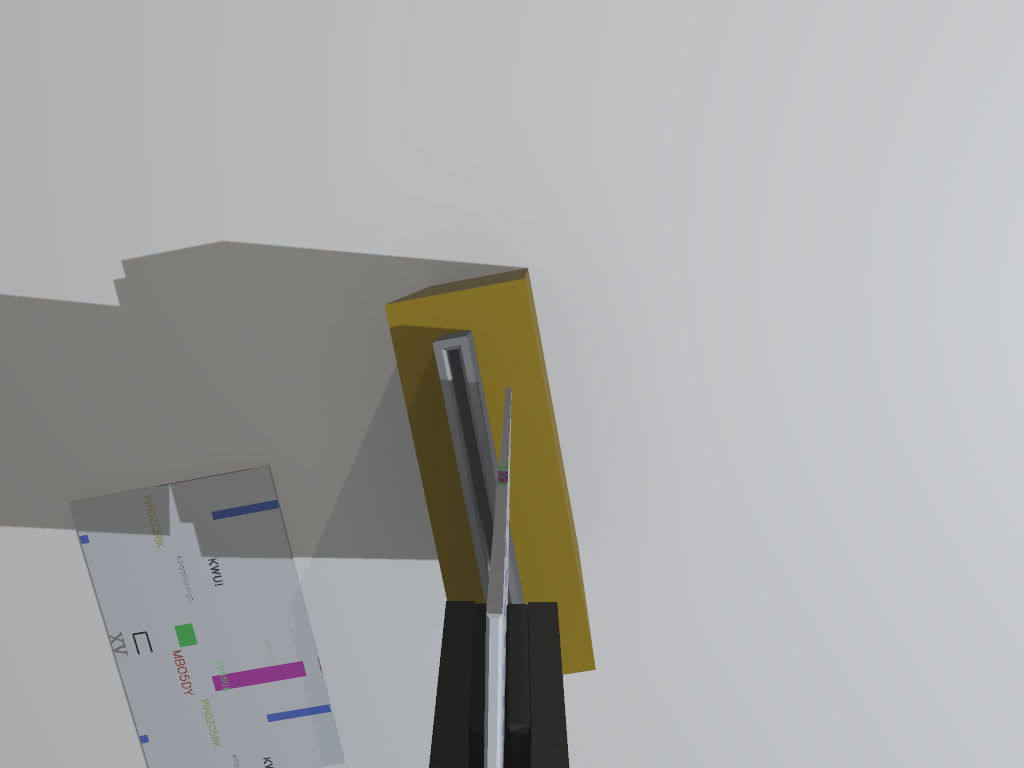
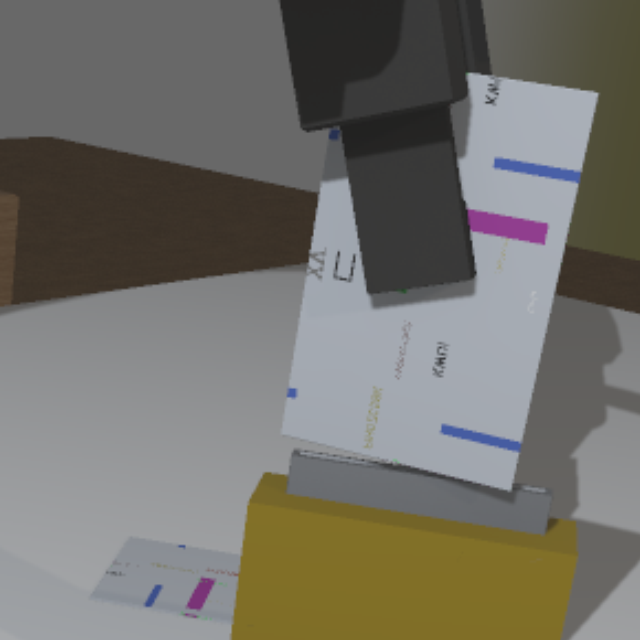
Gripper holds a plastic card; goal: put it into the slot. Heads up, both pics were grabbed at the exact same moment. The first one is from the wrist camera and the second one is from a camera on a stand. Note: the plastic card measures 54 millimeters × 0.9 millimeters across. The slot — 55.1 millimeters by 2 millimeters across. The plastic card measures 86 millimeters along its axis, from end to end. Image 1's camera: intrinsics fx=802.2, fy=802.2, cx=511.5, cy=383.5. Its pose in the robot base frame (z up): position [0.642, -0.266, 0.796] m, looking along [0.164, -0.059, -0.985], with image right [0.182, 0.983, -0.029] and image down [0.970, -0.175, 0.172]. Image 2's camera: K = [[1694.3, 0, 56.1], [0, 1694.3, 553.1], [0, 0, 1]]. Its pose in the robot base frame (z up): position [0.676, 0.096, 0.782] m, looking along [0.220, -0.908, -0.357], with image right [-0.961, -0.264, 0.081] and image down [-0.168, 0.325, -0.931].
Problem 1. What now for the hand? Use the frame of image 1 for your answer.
Swing the plastic card's tail end 2° to the far side, pivoting on its tip. Turn it 11° counterclockwise, as seen from its tail end. Move the plastic card 4.5 mm left and 5.2 mm to the near side. Then guide it straight in.

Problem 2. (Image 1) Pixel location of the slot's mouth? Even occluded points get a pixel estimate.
(484, 511)

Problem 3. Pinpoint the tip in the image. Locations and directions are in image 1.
(506, 549)

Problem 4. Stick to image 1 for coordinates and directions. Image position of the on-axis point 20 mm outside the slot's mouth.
(475, 558)

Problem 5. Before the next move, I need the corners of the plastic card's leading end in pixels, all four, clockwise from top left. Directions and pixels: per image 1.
(505, 395), (511, 395), (506, 694), (500, 694)

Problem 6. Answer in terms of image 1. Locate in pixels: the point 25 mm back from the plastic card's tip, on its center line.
(503, 613)

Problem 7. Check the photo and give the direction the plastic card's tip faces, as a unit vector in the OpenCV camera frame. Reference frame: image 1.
[0.01, -0.14, 0.99]

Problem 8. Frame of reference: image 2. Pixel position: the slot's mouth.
(420, 471)

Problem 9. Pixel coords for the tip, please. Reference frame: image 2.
(393, 462)

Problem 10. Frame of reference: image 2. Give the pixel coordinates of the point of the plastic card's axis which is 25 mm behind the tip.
(413, 356)

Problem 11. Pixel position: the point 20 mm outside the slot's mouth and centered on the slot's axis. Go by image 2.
(434, 387)

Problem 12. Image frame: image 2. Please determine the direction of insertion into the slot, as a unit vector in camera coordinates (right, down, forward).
[-0.08, 0.93, 0.36]

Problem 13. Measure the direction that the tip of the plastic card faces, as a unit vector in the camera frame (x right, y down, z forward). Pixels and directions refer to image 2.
[-0.10, 0.92, 0.39]

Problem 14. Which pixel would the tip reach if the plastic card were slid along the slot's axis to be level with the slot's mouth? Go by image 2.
(391, 470)

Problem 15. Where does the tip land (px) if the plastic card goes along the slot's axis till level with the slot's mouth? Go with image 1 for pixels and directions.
(506, 544)
